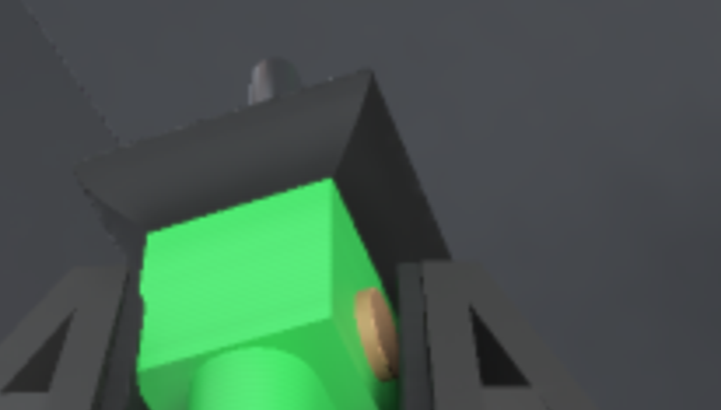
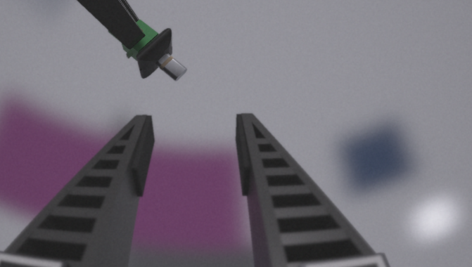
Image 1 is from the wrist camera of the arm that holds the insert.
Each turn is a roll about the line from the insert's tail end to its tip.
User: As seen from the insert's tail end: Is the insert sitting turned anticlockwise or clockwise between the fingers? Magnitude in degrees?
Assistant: 20° anticlockwise

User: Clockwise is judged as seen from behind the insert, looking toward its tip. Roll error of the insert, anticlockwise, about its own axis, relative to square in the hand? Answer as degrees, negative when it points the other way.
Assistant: 20

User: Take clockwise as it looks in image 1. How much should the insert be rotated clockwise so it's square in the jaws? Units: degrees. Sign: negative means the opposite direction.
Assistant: 20
